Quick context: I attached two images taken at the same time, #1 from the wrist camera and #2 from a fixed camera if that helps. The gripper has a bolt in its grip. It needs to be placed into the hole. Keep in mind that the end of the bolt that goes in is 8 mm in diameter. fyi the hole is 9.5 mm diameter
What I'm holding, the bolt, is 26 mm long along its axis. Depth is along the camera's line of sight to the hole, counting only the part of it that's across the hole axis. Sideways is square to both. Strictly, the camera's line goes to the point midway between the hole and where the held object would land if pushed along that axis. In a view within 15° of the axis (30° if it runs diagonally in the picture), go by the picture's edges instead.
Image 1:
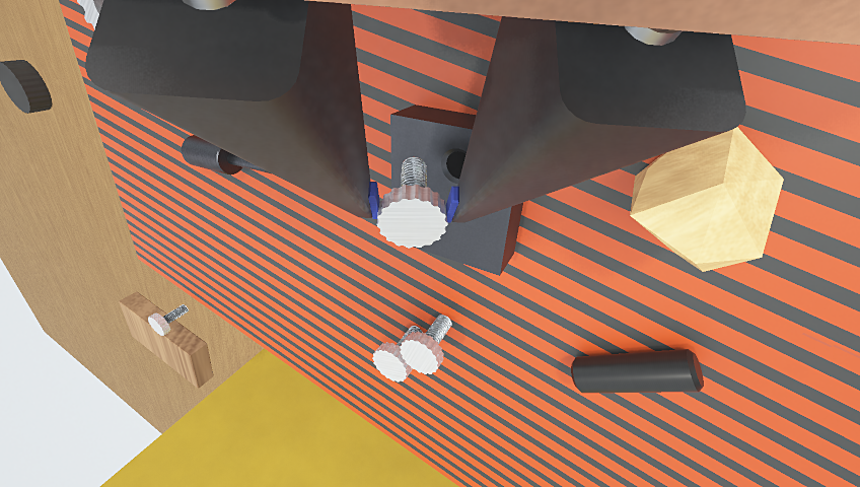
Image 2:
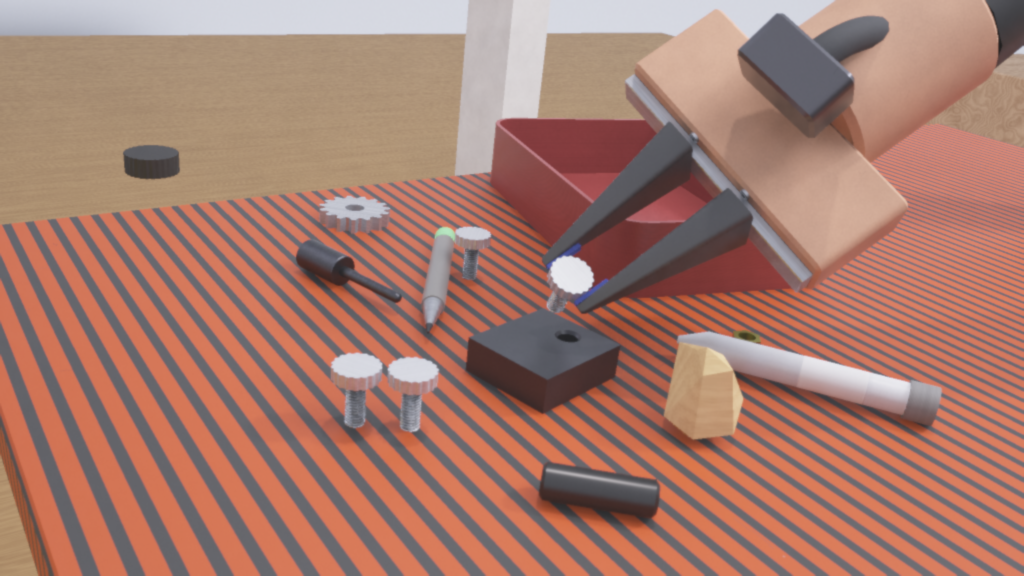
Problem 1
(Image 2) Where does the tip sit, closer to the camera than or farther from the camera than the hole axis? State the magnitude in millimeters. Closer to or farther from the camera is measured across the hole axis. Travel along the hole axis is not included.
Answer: farther, 7.2 mm

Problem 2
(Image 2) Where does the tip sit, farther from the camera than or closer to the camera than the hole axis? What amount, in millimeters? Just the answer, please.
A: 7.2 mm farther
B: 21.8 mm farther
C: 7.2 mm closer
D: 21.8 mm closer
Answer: A

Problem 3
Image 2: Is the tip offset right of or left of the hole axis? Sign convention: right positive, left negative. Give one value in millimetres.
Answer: -7.7

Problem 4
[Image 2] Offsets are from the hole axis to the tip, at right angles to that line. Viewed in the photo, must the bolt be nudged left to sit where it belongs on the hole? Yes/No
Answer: No

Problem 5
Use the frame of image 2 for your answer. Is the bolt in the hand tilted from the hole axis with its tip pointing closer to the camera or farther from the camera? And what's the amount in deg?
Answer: farther, 30°

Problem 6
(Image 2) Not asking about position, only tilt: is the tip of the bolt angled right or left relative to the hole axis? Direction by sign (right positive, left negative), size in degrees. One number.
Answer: -13

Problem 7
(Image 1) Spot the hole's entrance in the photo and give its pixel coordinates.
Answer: [457, 166]

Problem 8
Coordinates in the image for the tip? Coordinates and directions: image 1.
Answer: [414, 166]

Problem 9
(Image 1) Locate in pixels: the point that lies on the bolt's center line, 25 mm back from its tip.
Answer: [412, 222]

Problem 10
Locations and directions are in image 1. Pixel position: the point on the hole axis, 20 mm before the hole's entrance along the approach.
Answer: [428, 188]

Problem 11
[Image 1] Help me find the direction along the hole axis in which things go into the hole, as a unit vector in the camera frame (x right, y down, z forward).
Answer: [0.47, -0.45, 0.75]

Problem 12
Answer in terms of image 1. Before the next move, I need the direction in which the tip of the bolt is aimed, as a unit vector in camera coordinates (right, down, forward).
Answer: [0.00, -0.74, 0.68]

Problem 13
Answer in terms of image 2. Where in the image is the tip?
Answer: [554, 306]

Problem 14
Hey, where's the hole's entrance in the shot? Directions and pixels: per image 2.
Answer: [568, 336]

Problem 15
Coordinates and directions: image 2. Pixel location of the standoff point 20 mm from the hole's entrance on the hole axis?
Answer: [573, 295]

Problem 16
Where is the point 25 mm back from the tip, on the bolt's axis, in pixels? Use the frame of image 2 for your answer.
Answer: [571, 275]

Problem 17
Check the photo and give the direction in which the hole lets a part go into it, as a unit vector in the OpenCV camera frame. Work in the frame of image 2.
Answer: [-0.10, 0.91, 0.41]

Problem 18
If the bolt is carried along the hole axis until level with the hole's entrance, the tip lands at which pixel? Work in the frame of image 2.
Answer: [552, 326]

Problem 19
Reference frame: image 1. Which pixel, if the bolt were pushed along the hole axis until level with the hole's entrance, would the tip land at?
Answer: [429, 156]

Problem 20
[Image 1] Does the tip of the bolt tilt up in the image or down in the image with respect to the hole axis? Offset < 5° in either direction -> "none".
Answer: up

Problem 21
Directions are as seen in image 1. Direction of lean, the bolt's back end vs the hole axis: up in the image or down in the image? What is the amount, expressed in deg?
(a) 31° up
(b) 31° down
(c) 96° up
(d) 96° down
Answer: b
